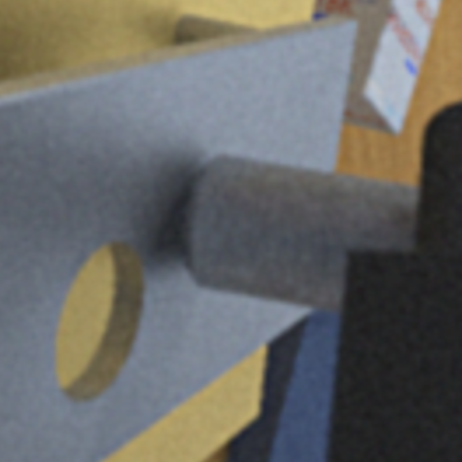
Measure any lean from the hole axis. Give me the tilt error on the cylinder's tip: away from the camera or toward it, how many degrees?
Toward the camera, 8.9°
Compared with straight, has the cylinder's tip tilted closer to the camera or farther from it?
Closer to the camera.
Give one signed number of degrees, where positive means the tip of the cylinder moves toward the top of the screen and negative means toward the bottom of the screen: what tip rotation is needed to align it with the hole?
5.7
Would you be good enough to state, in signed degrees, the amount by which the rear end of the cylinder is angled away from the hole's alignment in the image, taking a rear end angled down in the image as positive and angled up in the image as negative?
-5.7°
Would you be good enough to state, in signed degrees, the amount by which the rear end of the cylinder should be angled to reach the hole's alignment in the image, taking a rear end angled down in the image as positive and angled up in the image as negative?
+5.7°
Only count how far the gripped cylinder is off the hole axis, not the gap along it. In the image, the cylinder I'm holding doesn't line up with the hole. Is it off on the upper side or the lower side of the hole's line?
upper
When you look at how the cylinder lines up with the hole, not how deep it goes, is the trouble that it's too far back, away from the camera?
Yes
